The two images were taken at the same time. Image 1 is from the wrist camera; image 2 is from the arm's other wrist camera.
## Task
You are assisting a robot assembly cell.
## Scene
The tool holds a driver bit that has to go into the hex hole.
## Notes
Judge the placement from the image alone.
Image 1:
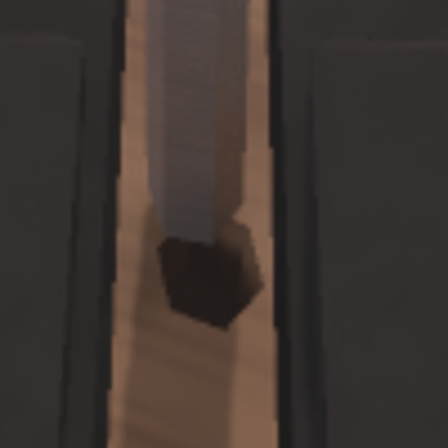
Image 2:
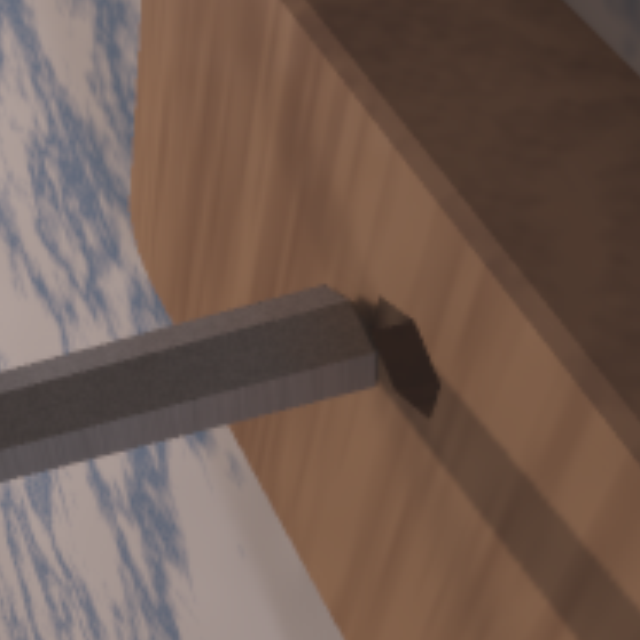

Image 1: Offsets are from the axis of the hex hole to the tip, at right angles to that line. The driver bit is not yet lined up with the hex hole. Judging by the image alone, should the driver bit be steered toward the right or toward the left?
Toward the right
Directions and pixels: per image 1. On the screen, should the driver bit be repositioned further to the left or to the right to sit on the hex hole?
It should be repositioned further to the right.
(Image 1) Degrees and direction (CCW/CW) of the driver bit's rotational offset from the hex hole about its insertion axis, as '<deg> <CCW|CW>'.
7 CCW
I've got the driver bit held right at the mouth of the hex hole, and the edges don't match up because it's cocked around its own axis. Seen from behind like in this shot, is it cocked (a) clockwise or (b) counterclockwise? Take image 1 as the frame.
b
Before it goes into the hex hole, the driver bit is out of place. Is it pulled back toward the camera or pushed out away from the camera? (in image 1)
Pushed out
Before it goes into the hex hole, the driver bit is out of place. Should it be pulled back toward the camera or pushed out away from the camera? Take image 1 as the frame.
Pulled back
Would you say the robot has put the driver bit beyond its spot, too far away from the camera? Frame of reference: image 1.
Yes
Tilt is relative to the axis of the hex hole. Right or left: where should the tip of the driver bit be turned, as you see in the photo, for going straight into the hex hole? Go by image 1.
left
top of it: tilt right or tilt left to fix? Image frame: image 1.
right
